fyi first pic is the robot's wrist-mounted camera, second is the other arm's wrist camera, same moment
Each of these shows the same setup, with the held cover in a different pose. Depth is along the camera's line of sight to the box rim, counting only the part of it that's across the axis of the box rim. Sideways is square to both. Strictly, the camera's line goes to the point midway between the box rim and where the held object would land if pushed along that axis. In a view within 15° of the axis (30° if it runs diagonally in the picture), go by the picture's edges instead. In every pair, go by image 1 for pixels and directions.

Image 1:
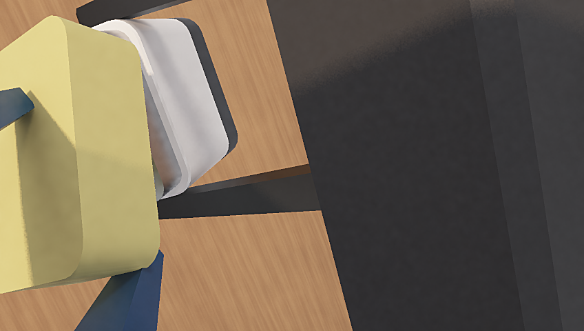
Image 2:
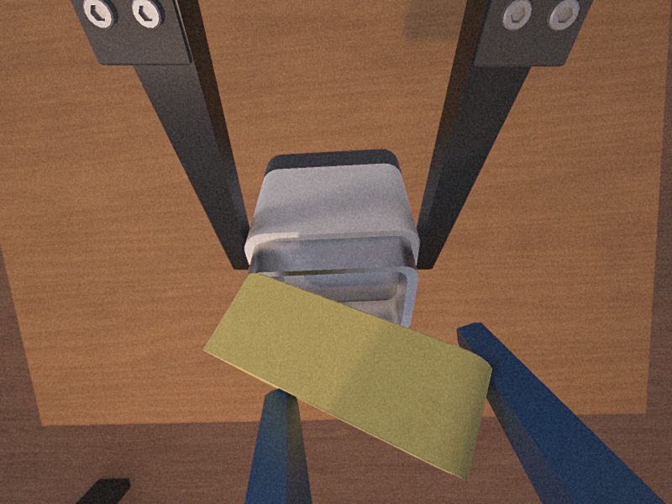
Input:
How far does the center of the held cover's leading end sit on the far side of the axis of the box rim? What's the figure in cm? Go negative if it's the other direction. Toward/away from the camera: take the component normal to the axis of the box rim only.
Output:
-1.25
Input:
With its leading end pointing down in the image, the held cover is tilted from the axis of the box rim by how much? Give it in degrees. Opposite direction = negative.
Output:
27
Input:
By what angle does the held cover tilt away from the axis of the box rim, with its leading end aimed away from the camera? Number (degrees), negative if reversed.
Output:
-15
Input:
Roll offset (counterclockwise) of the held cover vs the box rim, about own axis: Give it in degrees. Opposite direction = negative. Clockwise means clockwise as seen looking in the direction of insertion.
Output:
2
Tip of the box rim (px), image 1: [87, 131]
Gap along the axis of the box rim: 1.86 cm

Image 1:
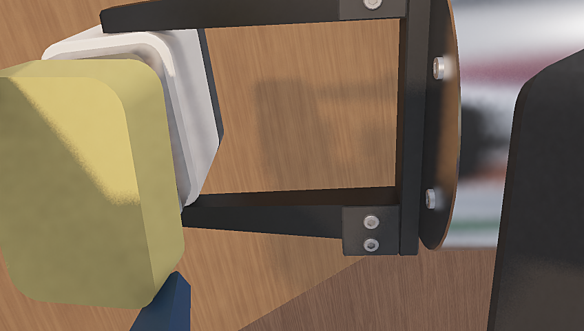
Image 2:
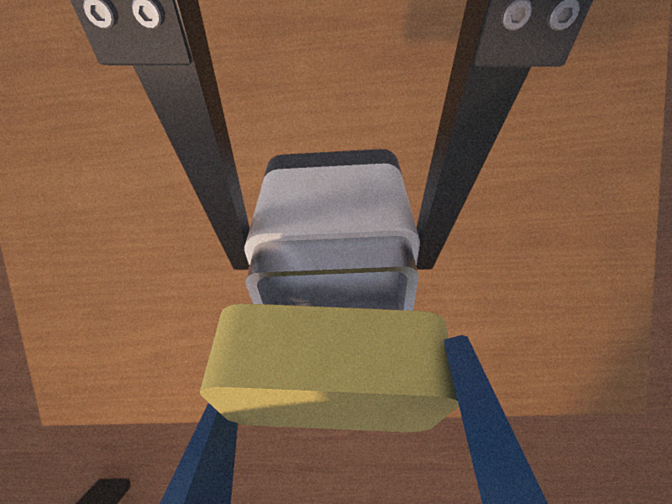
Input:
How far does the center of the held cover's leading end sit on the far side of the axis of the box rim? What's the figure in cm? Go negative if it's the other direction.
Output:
-0.34
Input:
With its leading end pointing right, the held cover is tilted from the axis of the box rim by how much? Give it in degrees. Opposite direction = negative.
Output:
7
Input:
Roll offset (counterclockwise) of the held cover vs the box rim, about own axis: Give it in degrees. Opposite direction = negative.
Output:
-5
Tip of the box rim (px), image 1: [108, 147]
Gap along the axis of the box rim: 1.40 cm

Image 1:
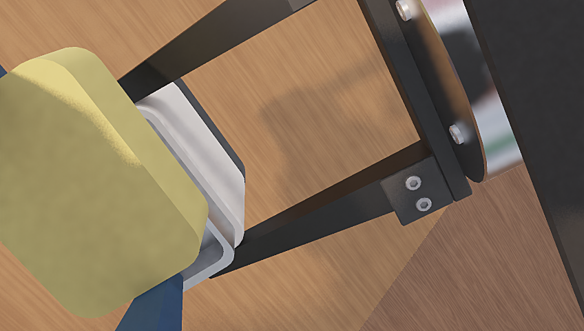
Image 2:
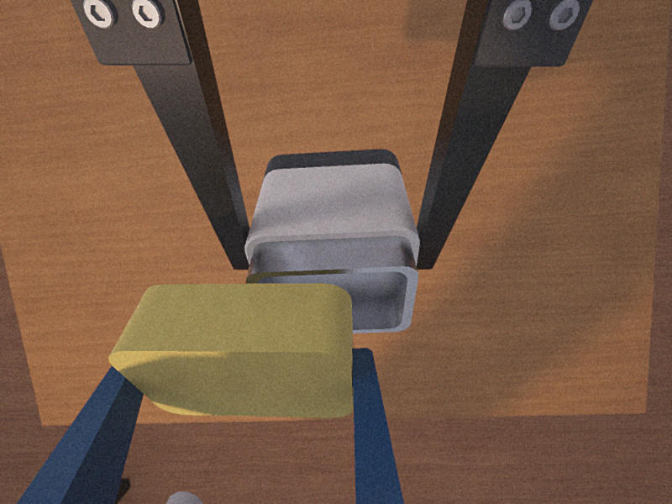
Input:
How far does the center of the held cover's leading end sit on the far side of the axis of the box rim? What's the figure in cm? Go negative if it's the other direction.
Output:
-1.30
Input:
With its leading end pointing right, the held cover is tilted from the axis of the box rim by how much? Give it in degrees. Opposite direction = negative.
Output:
3
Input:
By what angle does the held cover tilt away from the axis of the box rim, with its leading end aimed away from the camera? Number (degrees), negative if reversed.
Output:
0
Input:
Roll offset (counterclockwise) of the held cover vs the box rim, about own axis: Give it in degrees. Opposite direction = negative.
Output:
0
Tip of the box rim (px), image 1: [143, 224]
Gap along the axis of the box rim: 0.88 cm

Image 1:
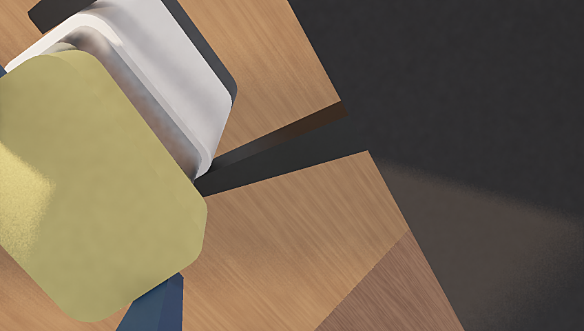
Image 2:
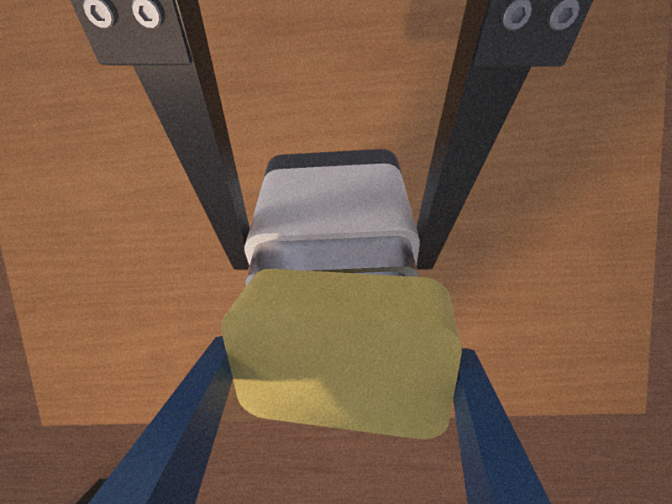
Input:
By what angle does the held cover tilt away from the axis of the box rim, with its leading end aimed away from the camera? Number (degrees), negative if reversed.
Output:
19
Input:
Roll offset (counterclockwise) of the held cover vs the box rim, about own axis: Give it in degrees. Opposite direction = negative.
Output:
0
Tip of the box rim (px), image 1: [92, 146]
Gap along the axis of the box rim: 0.92 cm
